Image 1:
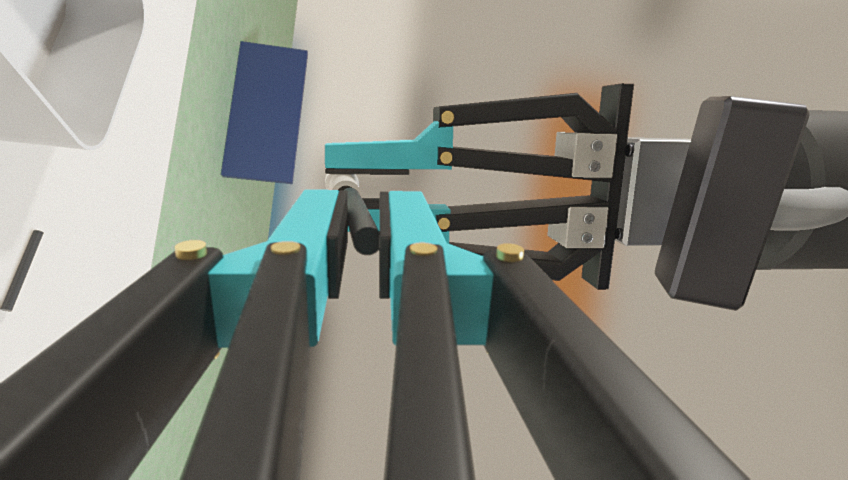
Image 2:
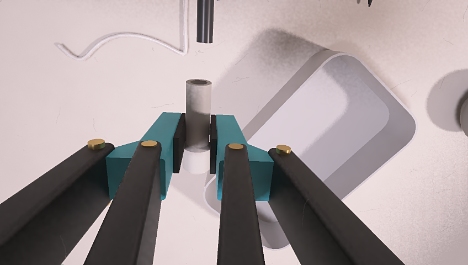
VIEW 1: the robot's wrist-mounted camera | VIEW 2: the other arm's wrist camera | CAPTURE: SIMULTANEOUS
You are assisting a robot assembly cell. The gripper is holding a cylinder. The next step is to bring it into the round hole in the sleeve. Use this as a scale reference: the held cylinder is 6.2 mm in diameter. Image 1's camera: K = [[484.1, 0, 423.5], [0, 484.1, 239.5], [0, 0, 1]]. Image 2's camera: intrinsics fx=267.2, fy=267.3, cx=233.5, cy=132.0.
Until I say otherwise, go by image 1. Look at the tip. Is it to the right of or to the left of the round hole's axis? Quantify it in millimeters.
Right, 0.6 mm

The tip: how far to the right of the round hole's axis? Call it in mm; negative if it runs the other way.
0.6

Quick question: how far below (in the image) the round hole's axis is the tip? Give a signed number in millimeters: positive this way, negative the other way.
-1.8
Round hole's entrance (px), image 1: (346, 195)
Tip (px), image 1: (350, 197)
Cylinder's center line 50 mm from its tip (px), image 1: (364, 232)
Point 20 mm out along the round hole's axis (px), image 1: (349, 205)
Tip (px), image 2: (204, 42)
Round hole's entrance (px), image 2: (198, 82)
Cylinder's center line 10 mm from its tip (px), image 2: (205, 14)
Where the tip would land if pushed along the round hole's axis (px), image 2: (203, 82)
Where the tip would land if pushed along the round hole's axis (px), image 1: (347, 190)
